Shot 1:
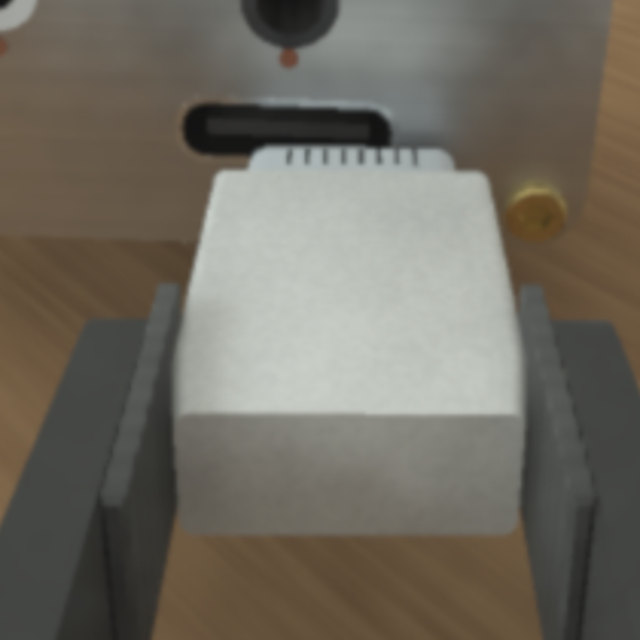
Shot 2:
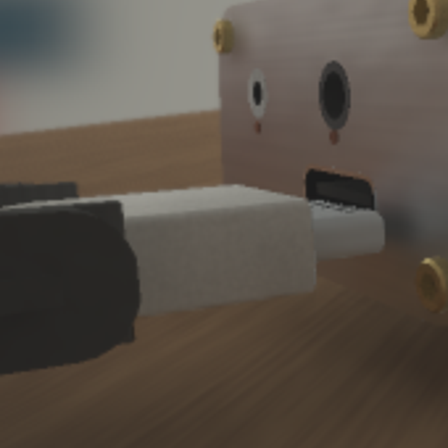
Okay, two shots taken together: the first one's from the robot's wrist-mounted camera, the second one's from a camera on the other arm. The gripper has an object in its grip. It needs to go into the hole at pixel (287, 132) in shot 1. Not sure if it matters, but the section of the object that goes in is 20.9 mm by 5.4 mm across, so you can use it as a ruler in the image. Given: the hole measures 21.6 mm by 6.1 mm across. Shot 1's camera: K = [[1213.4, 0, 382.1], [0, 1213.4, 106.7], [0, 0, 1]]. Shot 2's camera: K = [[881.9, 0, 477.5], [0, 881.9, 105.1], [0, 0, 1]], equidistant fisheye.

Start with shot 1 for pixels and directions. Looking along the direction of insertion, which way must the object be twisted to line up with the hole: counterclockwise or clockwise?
clockwise
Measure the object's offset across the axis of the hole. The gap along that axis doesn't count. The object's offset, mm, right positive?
6.9 mm
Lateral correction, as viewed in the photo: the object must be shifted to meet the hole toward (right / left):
Left
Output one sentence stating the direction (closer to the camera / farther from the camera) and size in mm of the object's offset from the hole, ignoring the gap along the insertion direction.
The object is 2.9 mm farther from the camera.
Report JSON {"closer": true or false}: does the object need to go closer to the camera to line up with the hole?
{"closer": true}
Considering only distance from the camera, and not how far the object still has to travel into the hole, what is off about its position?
It is too far from the camera
